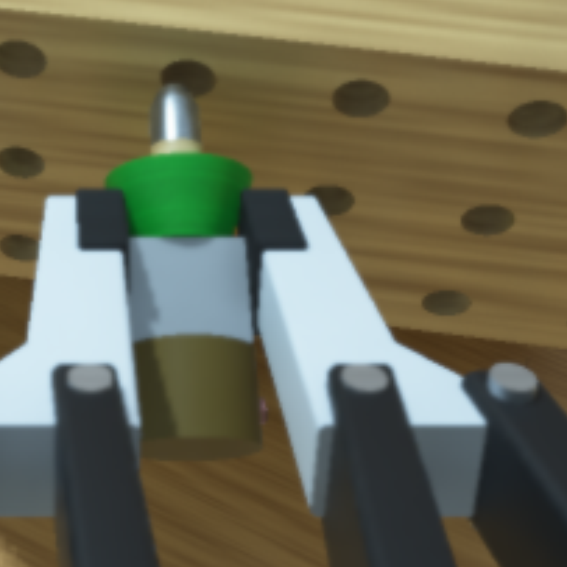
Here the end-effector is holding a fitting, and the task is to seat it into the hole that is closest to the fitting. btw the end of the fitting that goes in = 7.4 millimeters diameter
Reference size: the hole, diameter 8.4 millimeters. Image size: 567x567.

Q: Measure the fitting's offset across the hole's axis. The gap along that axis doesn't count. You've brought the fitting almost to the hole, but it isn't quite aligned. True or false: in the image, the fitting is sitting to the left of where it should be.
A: True
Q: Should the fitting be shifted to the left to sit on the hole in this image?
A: No
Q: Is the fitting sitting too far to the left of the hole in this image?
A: Yes
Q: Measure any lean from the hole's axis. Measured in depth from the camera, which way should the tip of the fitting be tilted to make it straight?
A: Away from the camera
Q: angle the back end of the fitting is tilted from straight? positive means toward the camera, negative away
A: -15°
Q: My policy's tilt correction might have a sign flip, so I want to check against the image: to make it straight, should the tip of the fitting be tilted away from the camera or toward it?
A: The tip should be tilted away from the camera.
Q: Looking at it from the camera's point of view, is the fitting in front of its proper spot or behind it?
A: front
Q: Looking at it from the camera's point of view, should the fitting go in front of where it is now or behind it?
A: behind
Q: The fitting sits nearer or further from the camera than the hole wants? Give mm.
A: Nearer, 1 mm.
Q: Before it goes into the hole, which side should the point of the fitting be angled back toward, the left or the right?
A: It should be angled back toward the right.
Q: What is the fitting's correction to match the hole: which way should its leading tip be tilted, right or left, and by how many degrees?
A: Right, 7 degrees
